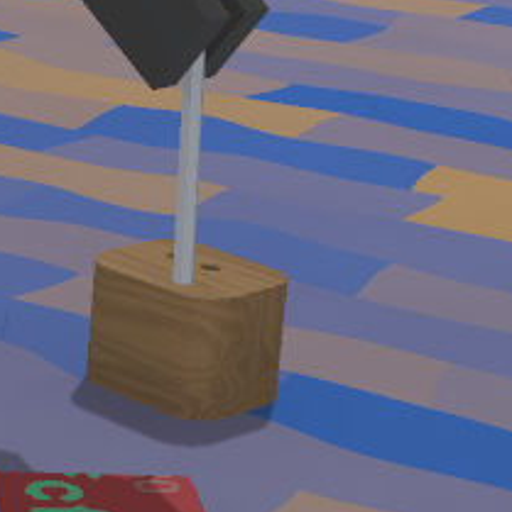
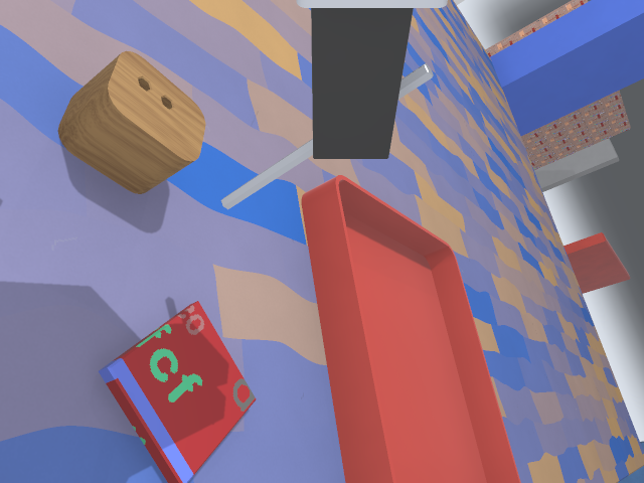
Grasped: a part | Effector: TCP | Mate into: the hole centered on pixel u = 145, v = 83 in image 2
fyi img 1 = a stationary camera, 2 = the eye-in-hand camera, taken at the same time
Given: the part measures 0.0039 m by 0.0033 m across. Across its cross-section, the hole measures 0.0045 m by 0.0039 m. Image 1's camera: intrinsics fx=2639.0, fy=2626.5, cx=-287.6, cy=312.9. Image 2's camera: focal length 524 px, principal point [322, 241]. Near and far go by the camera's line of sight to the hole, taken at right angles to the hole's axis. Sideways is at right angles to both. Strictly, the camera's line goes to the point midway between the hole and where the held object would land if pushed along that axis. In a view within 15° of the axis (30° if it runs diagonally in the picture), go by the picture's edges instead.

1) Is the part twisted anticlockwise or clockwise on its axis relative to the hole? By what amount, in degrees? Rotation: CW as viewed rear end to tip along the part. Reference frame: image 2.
Hard to tell from this view: somewhere between 8 deg clockwise and 22 deg anticlockwise. A closer look or another angle would help.

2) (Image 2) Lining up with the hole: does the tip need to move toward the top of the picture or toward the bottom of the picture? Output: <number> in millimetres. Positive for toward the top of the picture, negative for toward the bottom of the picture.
40.8

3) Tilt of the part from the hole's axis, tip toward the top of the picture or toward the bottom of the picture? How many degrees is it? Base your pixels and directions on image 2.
Down, 3 deg

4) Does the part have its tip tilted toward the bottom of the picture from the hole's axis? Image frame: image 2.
Yes
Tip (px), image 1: [182, 282]
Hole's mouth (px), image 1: [177, 255]
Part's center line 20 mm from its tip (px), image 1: [188, 175]
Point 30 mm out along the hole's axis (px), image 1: [190, 108]
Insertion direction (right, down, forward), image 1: [-0.02, 0.94, 0.33]
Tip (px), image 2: [225, 203]
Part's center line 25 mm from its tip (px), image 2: [288, 162]
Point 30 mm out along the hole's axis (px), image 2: [215, 27]
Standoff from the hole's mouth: 8.6 mm
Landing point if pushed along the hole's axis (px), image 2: [205, 215]
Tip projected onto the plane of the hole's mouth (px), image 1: [178, 327]
